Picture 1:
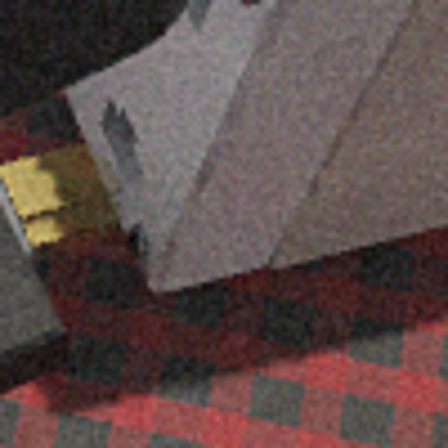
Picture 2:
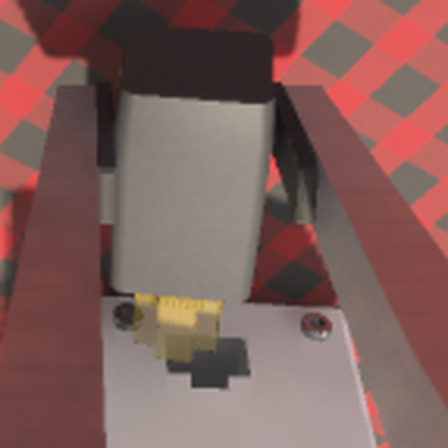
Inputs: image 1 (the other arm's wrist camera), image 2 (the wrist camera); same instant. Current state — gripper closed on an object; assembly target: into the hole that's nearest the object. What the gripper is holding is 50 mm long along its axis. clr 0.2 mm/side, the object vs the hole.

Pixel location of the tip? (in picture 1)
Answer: (101, 190)
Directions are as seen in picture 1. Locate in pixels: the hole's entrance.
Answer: (121, 147)
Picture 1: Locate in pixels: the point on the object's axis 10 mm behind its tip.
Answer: (33, 209)
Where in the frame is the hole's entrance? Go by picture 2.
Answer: (207, 355)
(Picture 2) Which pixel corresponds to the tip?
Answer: (175, 328)
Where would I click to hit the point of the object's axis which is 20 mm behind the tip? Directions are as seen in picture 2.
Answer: (183, 235)
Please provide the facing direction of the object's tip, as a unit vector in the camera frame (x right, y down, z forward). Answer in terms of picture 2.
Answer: [0.00, 0.75, 0.66]
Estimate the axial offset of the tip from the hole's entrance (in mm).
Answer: 5
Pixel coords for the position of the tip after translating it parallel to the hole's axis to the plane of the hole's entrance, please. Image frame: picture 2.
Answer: (171, 350)
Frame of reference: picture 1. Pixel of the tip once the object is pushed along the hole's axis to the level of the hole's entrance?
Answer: (134, 181)
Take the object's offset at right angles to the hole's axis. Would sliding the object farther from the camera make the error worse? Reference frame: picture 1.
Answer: No
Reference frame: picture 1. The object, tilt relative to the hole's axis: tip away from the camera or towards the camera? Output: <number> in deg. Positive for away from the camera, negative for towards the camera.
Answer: 6.2
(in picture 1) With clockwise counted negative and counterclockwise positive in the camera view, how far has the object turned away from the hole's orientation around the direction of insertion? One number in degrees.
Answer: -6.8°
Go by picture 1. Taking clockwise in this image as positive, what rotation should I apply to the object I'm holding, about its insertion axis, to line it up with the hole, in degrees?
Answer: -6.8°
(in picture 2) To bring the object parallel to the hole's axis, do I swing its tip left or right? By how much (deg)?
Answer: 3.5° left
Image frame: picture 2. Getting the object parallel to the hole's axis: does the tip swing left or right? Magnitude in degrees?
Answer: 3.5° left
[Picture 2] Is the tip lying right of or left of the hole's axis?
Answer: Left
